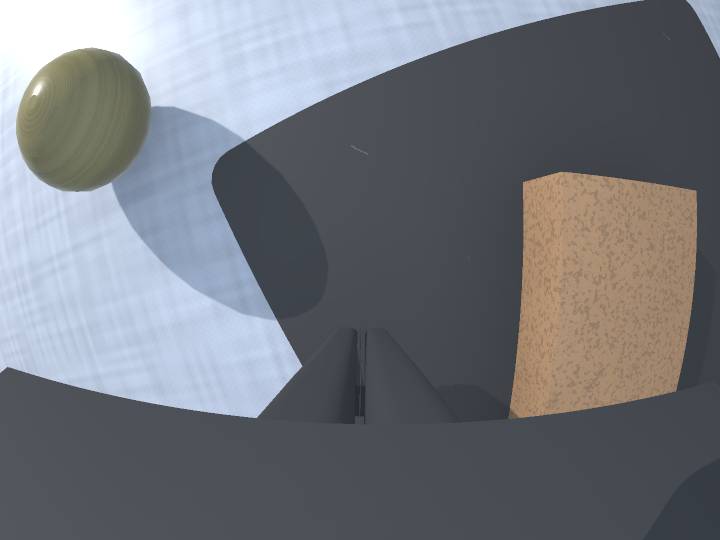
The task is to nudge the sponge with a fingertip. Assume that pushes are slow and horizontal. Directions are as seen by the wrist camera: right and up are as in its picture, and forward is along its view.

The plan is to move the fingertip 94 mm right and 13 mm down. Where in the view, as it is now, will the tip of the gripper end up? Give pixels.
[621, 362]

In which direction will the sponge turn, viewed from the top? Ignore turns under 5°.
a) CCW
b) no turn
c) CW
a
